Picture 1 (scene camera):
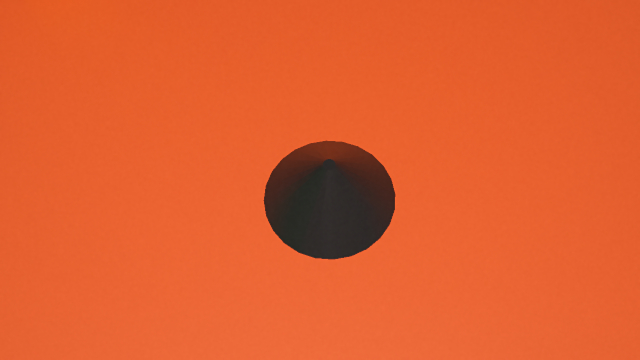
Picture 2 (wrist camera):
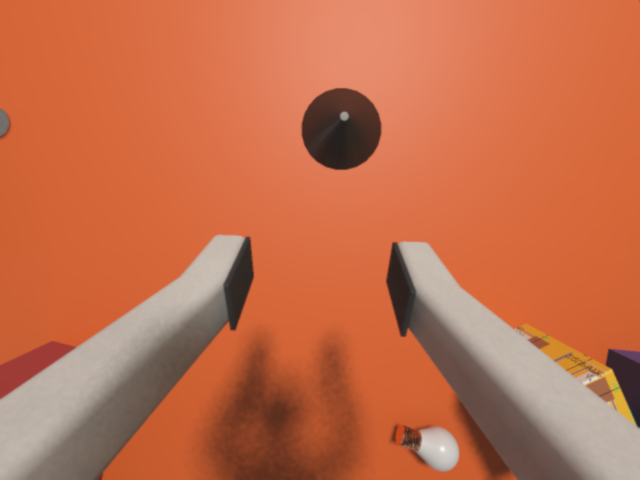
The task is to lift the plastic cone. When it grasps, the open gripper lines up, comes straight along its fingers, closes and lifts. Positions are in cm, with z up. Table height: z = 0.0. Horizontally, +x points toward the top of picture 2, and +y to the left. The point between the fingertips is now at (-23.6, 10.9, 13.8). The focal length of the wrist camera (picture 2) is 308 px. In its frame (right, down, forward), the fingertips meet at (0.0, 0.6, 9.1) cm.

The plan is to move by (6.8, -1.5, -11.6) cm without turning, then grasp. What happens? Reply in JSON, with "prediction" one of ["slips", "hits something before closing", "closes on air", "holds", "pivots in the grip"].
{"prediction": "slips"}
